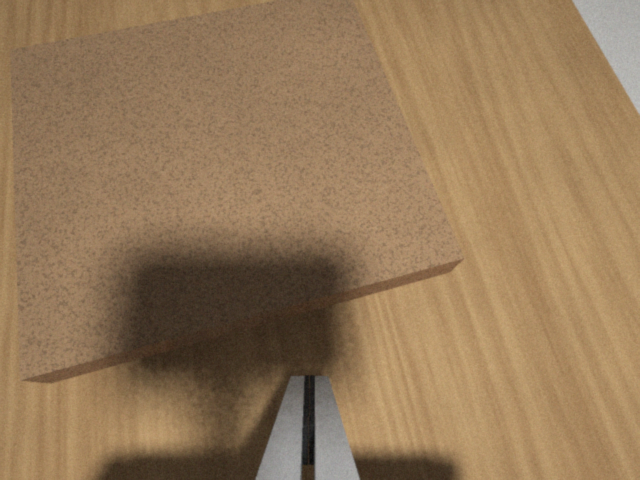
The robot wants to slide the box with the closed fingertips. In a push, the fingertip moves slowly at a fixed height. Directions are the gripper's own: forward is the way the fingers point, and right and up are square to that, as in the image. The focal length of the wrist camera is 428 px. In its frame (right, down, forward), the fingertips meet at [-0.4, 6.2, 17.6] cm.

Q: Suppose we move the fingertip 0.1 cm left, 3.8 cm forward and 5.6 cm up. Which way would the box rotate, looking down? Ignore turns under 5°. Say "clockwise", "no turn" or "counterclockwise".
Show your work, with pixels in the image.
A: The push goes from [309, 391] to [310, 238].
In the image, it goes mostly up.
The center of mass is at [220, 156]. Projected to the push's height, it's at [219, 152].
The push's line passes right of the center of mass.
Pushing up, right of the center of mass, turns it counterclockwise.
Answer: counterclockwise

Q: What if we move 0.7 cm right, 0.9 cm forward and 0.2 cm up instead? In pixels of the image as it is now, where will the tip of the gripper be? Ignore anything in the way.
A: [326, 376]
